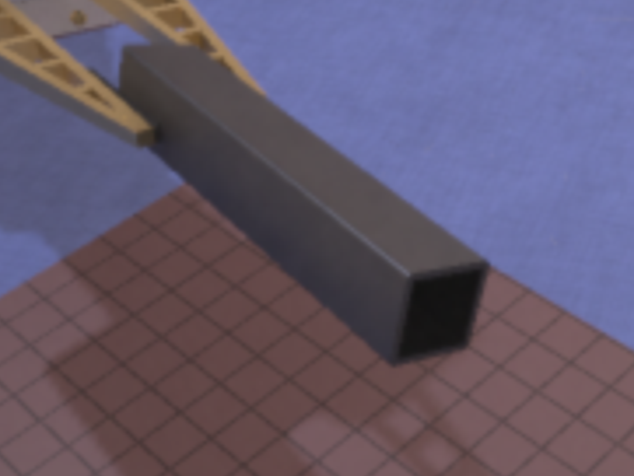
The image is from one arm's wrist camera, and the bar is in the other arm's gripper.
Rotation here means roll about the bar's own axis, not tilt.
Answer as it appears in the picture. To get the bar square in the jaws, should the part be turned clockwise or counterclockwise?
counterclockwise
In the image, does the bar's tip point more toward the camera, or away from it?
toward
